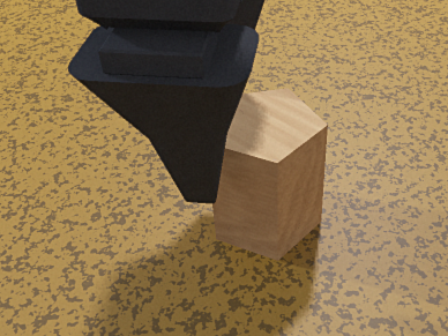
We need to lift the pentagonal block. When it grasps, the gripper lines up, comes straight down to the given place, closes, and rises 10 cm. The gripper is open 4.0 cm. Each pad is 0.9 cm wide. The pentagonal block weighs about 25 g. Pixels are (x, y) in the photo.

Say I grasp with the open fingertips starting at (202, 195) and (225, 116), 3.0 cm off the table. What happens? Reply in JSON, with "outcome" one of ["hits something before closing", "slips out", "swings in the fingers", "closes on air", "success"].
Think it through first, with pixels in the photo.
Way in: clear.
The fingers overlap it by 1.4 cm from their tips.
Width at the pads: 2.6 cm
Once gripped, the pads press on it about 20° from head-on.
Weight: about 25 g
Center of mass: (264, 173), 1.5 cm horizontally from the middle of where it's gripped
The pads can hold that.
Answer: {"outcome": "success"}
